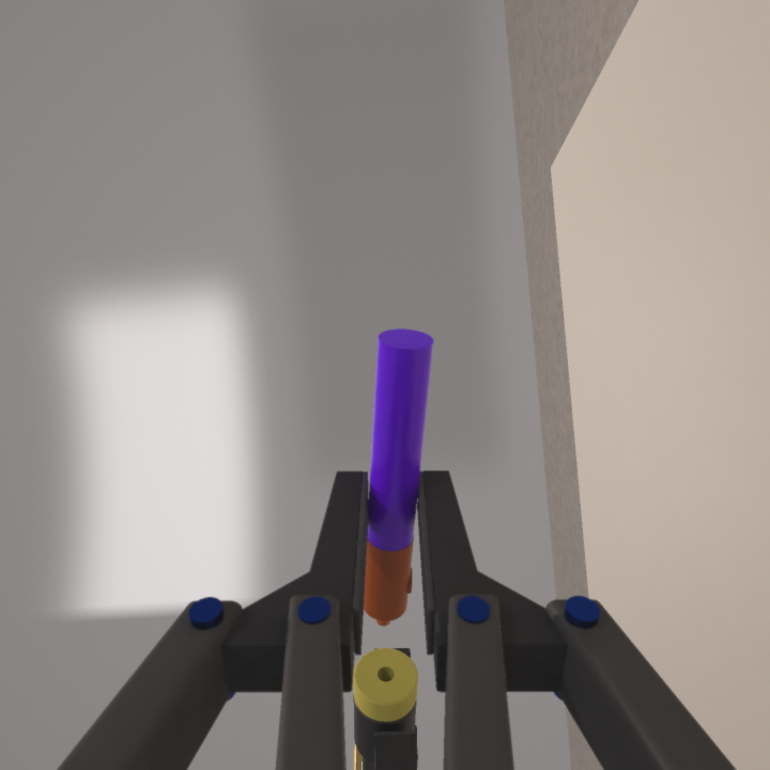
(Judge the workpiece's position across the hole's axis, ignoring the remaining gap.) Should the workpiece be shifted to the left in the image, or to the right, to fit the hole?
It should be shifted to the right.
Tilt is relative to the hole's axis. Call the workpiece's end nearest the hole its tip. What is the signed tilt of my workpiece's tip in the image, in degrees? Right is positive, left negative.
-2°
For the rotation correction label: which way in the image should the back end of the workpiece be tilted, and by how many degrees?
Left, 2°
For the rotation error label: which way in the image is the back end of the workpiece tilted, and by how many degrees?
Right, 2°
